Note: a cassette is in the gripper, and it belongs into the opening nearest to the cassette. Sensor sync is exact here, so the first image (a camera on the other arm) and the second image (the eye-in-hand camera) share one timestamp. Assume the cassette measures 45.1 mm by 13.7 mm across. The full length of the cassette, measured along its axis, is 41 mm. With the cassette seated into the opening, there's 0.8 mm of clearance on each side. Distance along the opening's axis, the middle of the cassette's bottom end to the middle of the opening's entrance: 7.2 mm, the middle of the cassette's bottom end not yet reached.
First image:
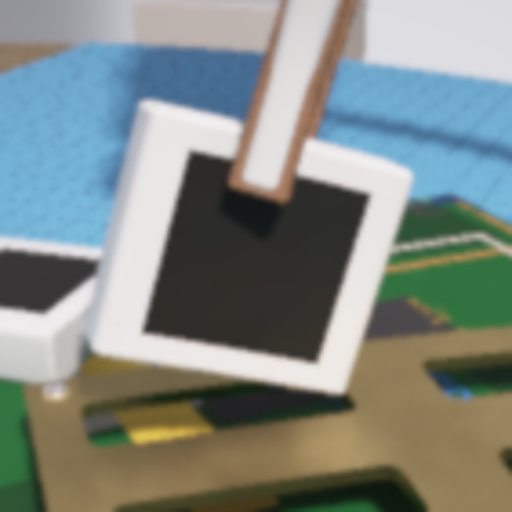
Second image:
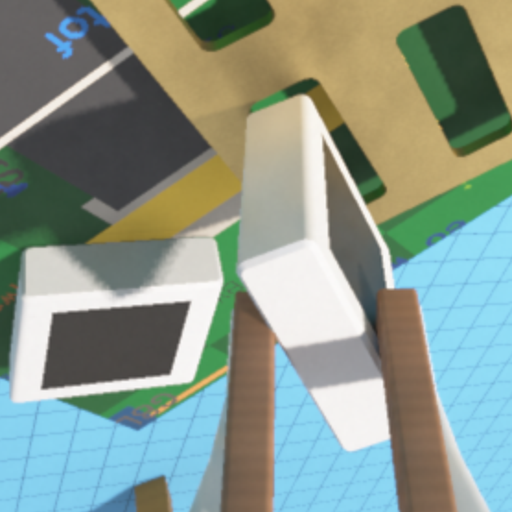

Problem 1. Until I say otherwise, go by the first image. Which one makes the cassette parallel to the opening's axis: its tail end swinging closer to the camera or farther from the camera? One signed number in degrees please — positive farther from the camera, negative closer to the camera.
-10
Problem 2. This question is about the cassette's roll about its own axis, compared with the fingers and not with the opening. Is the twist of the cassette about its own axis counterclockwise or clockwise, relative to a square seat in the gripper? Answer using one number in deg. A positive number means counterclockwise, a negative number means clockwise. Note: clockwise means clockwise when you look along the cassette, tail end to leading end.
+23
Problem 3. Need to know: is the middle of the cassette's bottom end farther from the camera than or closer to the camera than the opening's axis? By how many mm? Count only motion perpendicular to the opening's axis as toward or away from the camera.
Farther, 2.7 mm
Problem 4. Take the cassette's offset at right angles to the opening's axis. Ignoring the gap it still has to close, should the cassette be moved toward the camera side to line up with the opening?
Yes
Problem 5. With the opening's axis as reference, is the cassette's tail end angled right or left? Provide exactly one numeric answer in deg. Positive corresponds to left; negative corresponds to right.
-16
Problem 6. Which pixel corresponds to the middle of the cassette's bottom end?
[214, 363]
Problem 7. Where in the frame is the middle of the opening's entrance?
[217, 406]
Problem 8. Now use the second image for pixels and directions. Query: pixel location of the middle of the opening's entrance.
[323, 153]
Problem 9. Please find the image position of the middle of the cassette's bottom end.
[320, 186]
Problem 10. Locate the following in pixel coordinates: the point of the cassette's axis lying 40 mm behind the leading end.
[329, 349]
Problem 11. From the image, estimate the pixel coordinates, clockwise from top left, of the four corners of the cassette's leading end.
[249, 115], [304, 94], [385, 252], [334, 271]
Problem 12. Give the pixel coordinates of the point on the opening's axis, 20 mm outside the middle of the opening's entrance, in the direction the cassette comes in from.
[349, 234]
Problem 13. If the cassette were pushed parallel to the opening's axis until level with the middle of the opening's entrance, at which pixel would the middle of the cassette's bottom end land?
[311, 159]
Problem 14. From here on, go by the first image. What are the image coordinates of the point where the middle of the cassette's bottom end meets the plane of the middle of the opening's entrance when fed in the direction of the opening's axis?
[214, 399]
